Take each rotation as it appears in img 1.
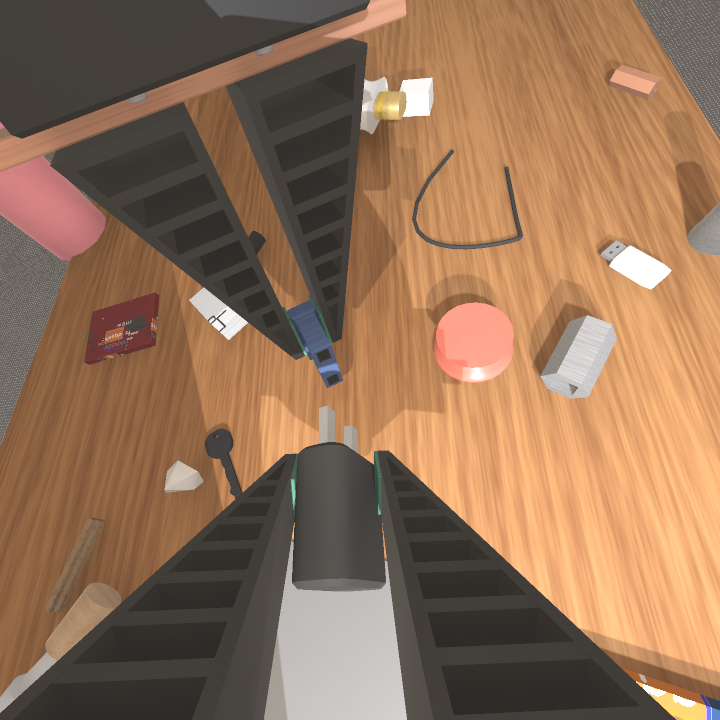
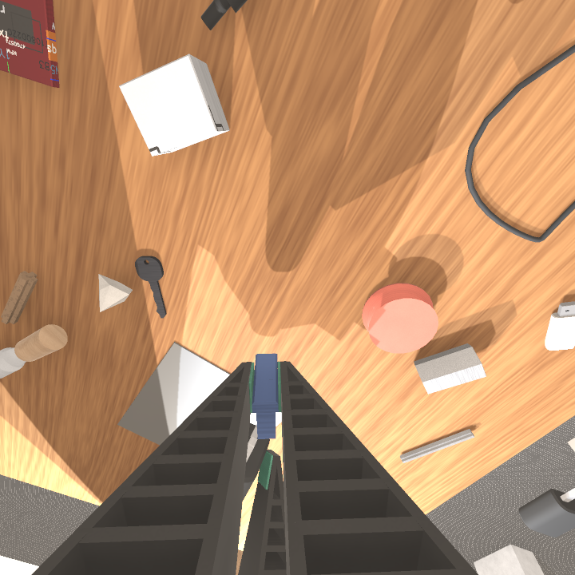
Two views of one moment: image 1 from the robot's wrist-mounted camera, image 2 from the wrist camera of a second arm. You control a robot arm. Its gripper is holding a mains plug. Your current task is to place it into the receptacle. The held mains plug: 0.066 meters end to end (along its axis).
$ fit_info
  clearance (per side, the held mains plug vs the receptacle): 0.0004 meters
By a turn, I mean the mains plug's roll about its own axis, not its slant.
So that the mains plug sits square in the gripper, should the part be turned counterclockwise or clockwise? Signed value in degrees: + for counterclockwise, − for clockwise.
-26
